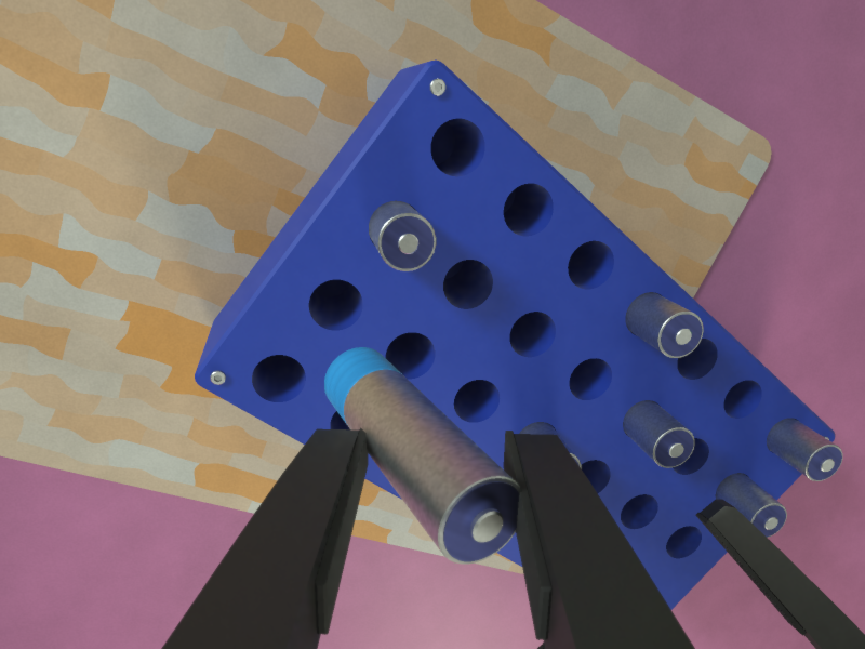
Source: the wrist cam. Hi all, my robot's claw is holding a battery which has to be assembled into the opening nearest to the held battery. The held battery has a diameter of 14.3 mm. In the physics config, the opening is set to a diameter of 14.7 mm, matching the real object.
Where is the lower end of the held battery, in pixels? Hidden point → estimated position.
(356, 378)

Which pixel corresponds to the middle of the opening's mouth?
(336, 305)

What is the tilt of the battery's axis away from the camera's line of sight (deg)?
33

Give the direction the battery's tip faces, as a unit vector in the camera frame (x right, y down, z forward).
[-0.46, -0.33, 0.82]

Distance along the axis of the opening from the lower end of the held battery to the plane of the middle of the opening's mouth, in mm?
45.0 mm

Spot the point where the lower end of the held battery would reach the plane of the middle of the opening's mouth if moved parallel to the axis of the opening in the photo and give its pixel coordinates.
(340, 310)

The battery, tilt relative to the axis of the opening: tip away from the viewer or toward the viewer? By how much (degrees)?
4 degrees toward

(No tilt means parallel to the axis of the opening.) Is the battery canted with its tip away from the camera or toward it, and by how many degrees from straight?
Tip toward the camera, 4°

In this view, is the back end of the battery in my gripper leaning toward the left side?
No

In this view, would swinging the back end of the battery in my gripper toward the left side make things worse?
No

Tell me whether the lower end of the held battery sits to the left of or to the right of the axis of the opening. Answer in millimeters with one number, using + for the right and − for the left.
0.9

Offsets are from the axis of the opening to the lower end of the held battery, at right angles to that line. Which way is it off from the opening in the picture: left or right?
Right

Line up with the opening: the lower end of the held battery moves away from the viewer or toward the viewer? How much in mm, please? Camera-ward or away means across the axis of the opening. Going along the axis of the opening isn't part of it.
1.6 mm toward
